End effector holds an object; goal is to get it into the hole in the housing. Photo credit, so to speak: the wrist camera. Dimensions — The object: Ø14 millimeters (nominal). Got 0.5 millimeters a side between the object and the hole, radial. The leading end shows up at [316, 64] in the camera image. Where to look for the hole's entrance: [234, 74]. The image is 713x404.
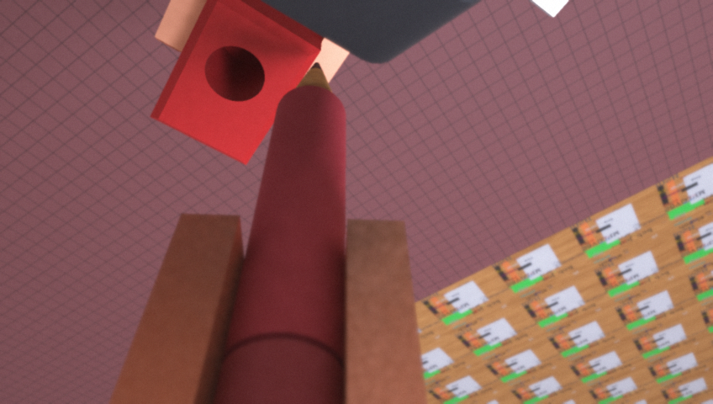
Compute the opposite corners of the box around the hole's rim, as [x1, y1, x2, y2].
[204, 46, 264, 101]

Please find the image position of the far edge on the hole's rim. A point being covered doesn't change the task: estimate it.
[229, 100]

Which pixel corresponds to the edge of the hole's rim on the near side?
[240, 47]

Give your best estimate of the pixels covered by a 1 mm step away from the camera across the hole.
3.6

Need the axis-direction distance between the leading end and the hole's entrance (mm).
5.7 mm

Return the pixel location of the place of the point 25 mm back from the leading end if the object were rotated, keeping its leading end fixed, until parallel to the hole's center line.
[311, 117]

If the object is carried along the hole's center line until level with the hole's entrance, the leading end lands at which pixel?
[317, 55]

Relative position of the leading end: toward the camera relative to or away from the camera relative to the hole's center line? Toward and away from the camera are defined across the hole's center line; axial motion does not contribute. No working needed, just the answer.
toward

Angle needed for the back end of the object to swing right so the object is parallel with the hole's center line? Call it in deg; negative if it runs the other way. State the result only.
0
